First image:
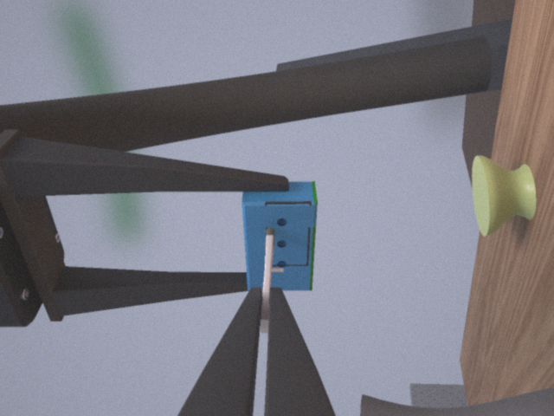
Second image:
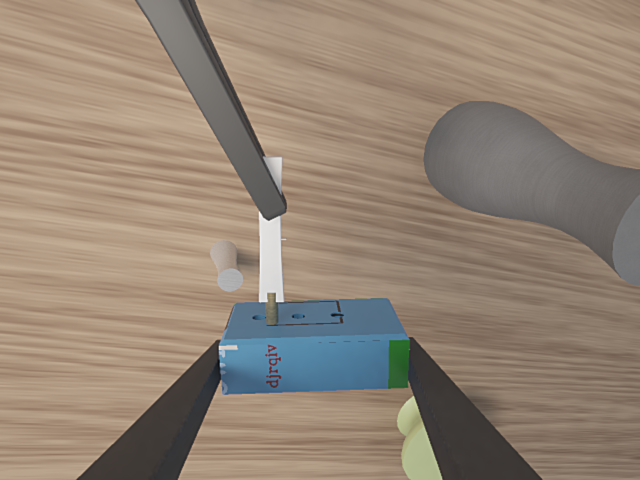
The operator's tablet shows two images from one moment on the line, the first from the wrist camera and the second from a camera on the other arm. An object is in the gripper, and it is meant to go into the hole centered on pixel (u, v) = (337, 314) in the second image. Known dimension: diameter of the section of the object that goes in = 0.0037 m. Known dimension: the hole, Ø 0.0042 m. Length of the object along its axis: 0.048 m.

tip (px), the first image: [270, 230]
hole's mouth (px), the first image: [281, 264]
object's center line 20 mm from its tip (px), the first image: [268, 265]
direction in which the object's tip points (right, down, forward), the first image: [0.04, -0.61, 0.79]
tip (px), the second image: [272, 322]
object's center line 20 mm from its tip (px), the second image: [270, 257]
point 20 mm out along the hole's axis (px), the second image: [336, 251]
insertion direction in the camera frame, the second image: [0.02, 0.97, 0.23]
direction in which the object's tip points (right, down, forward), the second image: [0.00, 0.96, 0.26]
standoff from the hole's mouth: 0.2 mm
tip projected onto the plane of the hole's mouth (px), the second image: [272, 323]
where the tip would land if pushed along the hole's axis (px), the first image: [270, 230]
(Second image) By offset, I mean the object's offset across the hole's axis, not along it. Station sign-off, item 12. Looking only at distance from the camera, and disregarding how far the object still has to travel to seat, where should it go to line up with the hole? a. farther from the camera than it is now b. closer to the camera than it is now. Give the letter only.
a
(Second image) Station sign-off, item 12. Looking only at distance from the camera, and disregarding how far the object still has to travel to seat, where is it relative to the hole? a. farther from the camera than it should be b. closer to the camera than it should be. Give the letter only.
b
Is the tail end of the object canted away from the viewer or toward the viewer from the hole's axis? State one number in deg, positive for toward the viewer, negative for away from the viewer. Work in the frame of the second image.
2
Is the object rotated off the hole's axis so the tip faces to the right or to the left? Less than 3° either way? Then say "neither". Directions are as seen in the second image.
neither
